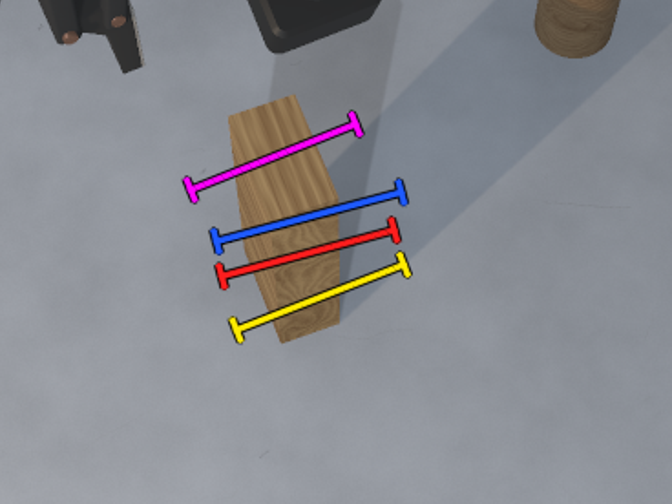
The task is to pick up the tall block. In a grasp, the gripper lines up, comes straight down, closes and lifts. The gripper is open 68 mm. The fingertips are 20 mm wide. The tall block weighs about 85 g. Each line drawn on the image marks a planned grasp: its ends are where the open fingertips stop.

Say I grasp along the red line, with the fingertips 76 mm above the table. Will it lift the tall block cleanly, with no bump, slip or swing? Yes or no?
Yes
